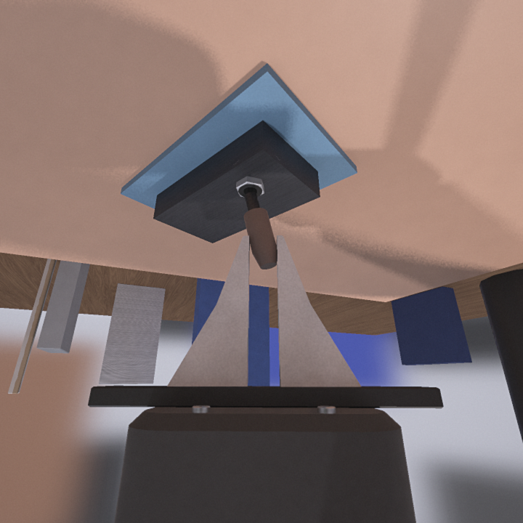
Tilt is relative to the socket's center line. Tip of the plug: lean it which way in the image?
Right
